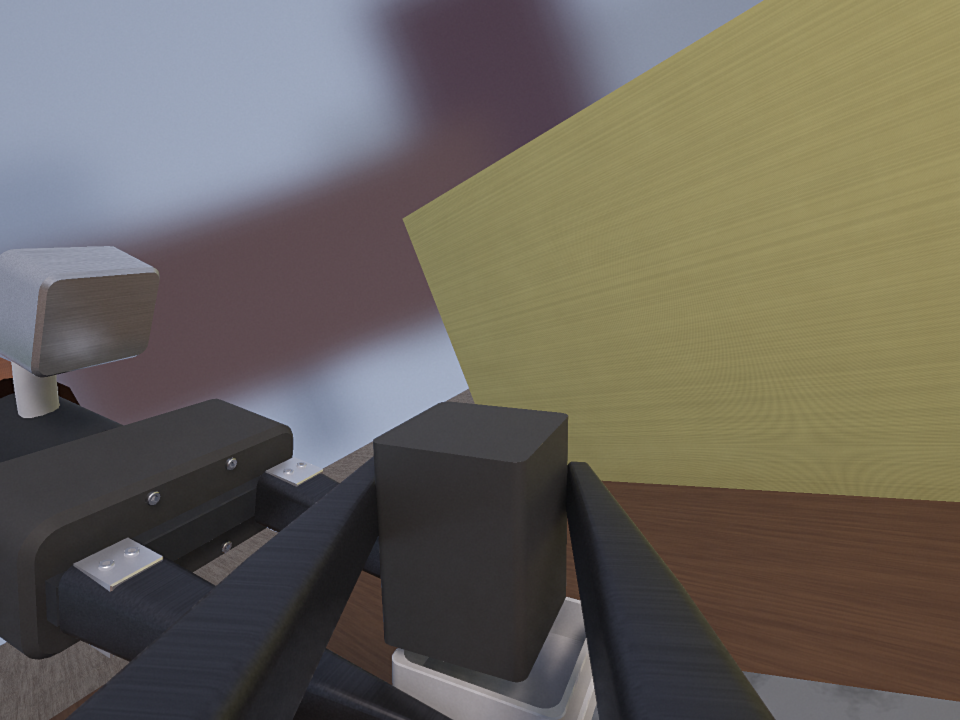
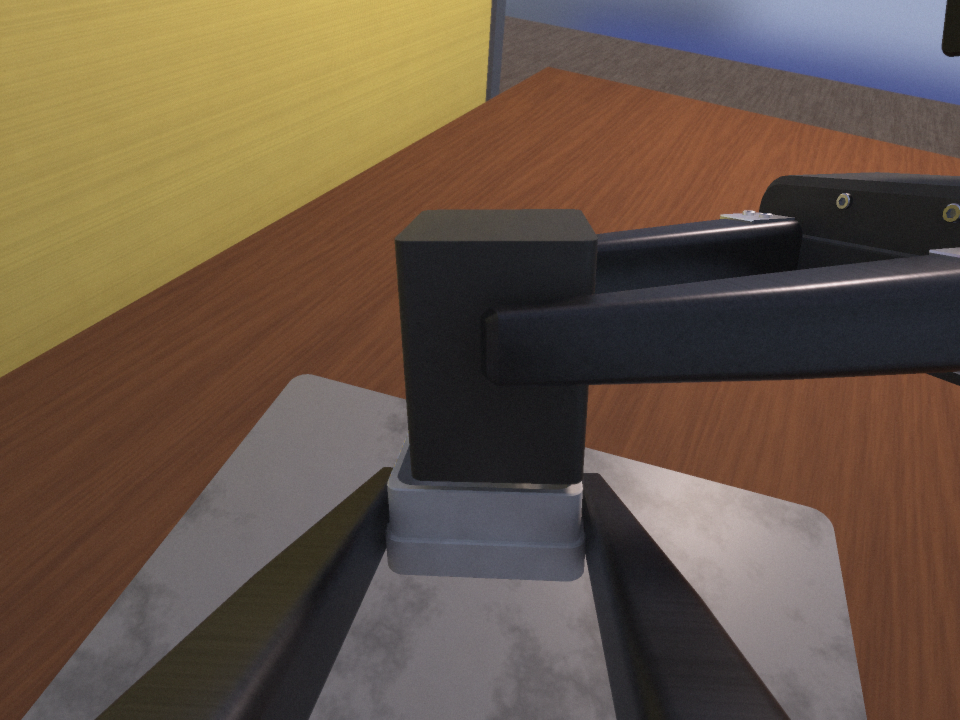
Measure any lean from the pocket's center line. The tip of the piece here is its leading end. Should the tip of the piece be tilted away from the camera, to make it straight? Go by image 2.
No
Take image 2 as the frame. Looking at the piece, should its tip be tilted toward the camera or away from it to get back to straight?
toward
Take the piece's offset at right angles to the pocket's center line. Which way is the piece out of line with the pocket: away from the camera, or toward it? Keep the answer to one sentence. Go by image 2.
It is out of line toward the camera.
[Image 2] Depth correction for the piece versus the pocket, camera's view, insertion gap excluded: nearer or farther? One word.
farther
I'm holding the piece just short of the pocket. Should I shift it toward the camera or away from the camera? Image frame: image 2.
I should shift it away from the camera.
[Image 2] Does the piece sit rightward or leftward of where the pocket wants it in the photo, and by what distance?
Rightward, 2.8 mm
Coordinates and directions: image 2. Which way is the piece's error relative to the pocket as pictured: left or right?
Right
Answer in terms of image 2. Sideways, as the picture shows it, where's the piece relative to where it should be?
Too far right
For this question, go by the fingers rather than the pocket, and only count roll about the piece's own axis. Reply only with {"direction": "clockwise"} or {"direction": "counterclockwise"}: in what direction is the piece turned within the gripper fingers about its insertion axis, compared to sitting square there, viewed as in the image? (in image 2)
{"direction": "clockwise"}
